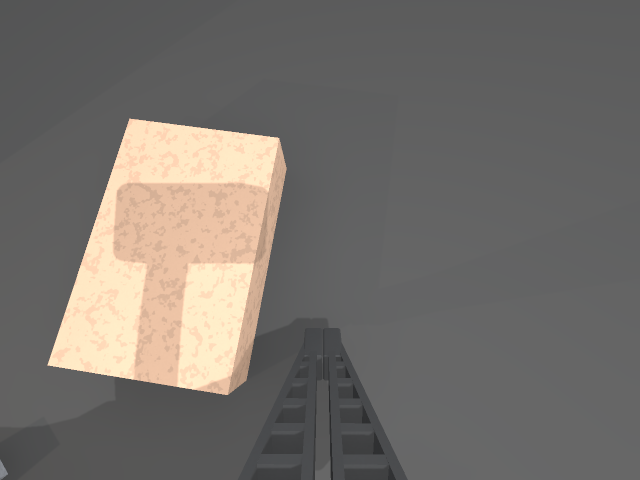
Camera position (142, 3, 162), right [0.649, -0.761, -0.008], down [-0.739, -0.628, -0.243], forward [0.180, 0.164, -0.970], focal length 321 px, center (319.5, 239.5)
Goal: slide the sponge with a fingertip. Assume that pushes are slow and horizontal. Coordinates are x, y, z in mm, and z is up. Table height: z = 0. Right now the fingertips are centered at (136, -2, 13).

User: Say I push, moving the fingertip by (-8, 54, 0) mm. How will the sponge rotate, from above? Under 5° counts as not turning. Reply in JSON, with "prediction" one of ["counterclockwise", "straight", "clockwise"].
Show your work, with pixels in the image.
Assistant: The push goes from (322, 339) to (224, 273).
In the image, it goes mostly left.
The center of mass is at (188, 249).
The push's line passes through the center of mass.
Pushing left, through the center of mass, slides it with almost no turn.
Answer: {"prediction": "straight"}

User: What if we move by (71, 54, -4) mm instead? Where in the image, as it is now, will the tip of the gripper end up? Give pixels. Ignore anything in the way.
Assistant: (331, 159)

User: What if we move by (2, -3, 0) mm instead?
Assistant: (331, 341)
